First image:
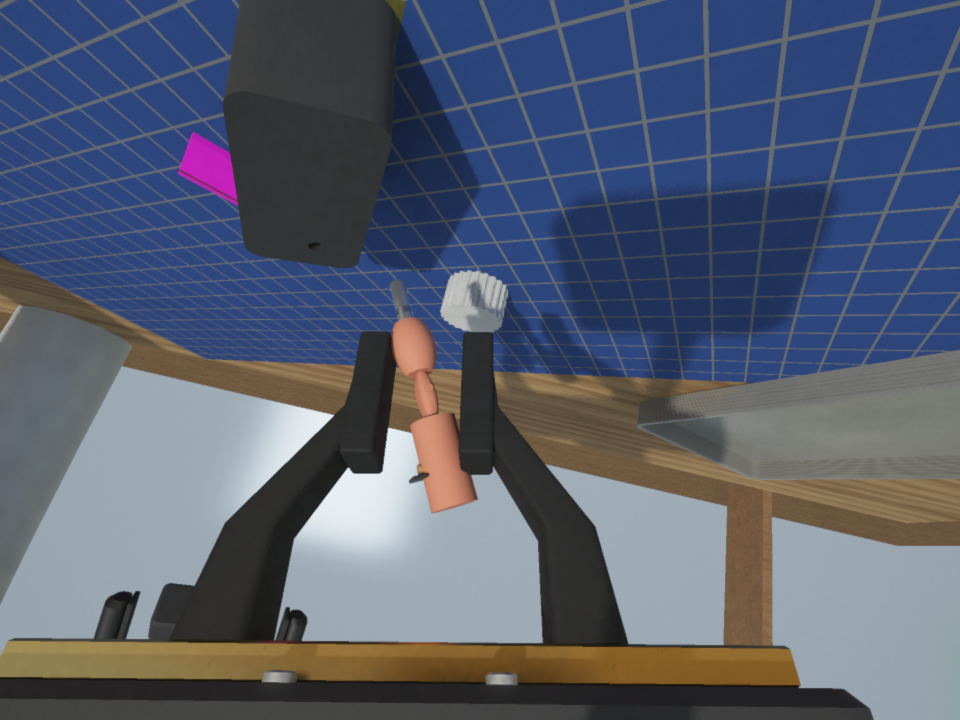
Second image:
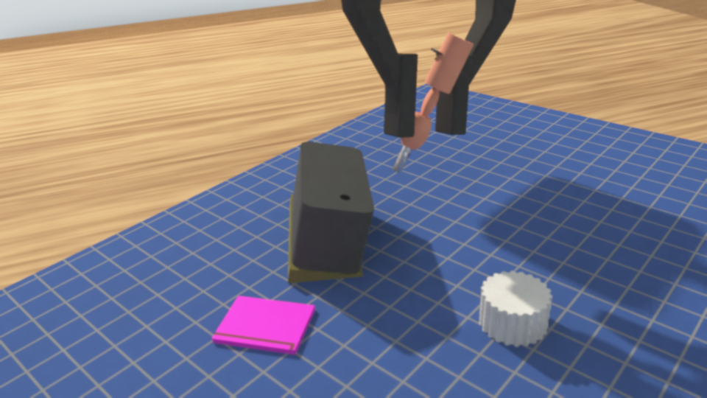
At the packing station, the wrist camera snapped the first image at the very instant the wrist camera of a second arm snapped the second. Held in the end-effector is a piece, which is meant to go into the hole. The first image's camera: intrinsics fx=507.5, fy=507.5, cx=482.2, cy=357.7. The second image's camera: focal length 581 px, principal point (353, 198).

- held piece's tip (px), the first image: (397, 283)
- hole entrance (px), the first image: (316, 247)
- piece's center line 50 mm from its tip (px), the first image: (446, 473)
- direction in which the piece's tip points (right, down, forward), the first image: [-0.28, -0.91, 0.30]
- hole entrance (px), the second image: (345, 197)
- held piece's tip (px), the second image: (396, 170)
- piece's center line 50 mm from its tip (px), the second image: (451, 56)
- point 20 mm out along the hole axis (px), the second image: (354, 152)
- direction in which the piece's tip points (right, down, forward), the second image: [-0.40, 0.86, 0.33]
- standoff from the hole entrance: 11.0 mm
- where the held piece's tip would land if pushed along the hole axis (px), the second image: (391, 193)
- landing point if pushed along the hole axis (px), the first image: (398, 245)
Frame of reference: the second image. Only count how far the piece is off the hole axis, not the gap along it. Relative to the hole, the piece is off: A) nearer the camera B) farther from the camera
B
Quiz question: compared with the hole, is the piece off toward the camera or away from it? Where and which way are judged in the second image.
Away from it
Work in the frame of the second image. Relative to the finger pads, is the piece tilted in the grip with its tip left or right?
left
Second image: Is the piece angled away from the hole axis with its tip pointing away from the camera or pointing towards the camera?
towards
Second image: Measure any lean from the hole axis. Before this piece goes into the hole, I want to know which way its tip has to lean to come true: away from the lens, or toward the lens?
Away from the lens
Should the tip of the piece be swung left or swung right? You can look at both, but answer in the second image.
It should be swung right.
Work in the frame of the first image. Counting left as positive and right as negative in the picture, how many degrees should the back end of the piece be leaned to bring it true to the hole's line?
14°
